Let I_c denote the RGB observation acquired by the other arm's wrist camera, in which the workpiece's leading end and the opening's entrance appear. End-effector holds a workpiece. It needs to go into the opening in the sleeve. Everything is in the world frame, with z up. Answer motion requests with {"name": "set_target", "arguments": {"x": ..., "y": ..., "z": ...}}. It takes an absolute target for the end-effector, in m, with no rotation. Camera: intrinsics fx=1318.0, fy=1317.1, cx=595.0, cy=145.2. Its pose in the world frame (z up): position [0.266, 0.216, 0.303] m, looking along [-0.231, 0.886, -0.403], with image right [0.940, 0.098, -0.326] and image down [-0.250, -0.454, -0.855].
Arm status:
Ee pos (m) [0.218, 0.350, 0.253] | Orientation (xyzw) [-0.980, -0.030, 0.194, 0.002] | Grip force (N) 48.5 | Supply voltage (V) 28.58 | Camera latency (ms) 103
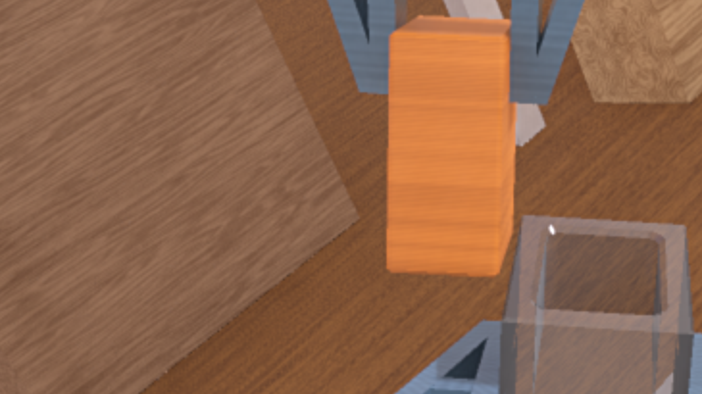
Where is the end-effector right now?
[0.218, 0.350, 0.253]
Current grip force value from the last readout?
48.5 N
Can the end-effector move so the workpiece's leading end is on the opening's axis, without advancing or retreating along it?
{"name": "set_target", "arguments": {"x": 0.233, "y": 0.358, "z": 0.246}}
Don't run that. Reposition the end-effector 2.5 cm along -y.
{"name": "set_target", "arguments": {"x": 0.218, "y": 0.325, "z": 0.253}}
